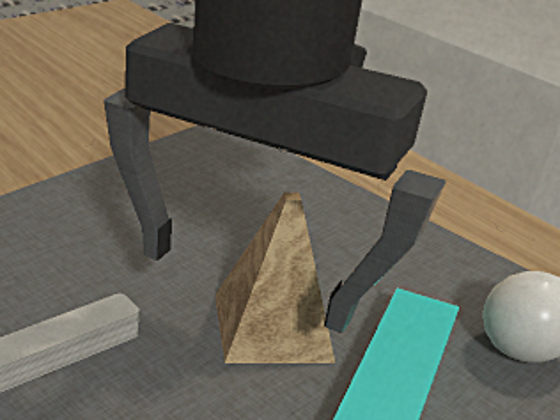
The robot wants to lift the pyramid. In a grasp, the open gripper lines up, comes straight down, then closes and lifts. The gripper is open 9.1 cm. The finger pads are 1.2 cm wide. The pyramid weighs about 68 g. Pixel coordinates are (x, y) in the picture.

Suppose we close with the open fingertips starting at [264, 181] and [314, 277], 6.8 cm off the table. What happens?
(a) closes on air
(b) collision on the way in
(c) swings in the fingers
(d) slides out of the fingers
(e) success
e
